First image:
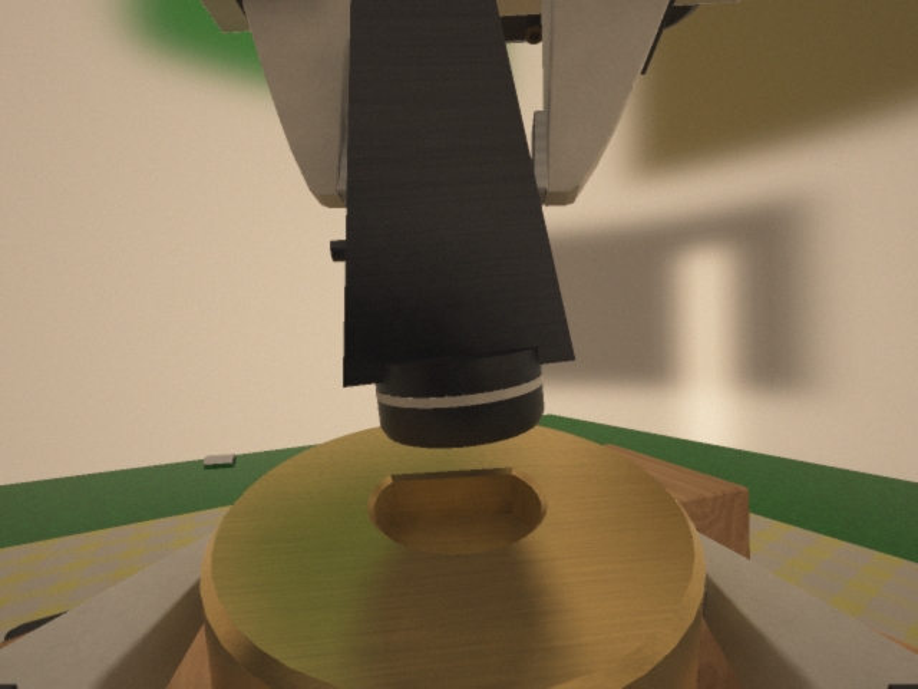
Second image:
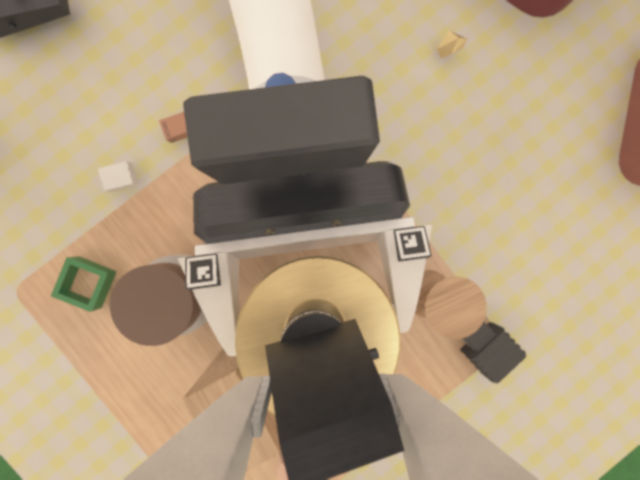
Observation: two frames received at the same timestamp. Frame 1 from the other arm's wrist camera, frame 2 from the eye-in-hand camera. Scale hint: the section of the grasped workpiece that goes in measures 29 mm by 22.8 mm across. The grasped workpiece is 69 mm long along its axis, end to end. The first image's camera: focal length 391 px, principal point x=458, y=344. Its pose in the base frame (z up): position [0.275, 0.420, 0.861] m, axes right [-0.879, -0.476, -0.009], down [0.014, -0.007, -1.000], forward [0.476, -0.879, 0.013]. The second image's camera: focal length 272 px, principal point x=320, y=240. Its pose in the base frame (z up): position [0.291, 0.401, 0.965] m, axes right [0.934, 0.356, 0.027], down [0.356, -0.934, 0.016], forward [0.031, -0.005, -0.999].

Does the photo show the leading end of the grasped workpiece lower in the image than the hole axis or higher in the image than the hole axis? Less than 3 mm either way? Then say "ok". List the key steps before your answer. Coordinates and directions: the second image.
Tip at x=313, y=343, hole at x=315, y=332
Gap along the axis ≈ 13.3 mm
Pushed straight in, it lands at x=314, y=336
Its miss has a component of 4.7 px toward the bottom of the picture
Scale that way ≈ 2.16 px/mm
Offset = 4.7 / 2.16 = 2.2 mm
Answer: ok
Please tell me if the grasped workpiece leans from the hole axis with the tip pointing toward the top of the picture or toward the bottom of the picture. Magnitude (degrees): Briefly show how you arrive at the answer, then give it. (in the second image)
Tip at x=313, y=343
50 mm back along its center line: x=329, y=398
If it were straight, that would be at x=311, y=391
The difference has a component of 7.3 px toward the bottom of the picture
At about 4.28 px/mm, that's 7.3 / 4.28 = 1.7 mm
Its rear end leans asin(1.7 / 50) = 2° that way, so its tip points toward the top of the picture
Answer: up, 2°
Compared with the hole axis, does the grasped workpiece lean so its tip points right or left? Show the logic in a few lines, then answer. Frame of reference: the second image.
Tip at x=313, y=343
50 mm back along its center line: x=329, y=398
If it were straight, that would be at x=311, y=391
The difference has a component of 17.9 px right
At about 4.0 px/mm, that's 17.9 / 4.0 = 4.5 mm
Its rear end leans asin(4.5 / 50) = 5° that way, so its tip points left
Answer: left
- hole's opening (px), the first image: x=457, y=495
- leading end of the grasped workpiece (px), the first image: x=462, y=420
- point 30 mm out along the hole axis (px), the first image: x=455, y=328
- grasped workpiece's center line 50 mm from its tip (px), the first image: x=434, y=129
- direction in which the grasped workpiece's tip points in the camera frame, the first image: [0.10, 0.99, 0.09]
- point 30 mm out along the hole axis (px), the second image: x=315, y=348
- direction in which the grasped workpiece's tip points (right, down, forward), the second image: [-0.10, 0.10, 0.99]
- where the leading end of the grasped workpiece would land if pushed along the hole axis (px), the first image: x=463, y=489
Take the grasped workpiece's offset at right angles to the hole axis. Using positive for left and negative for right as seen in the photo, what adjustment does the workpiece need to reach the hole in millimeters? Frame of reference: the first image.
+1.1 mm
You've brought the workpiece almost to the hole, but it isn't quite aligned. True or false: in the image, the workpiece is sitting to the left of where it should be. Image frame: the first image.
False
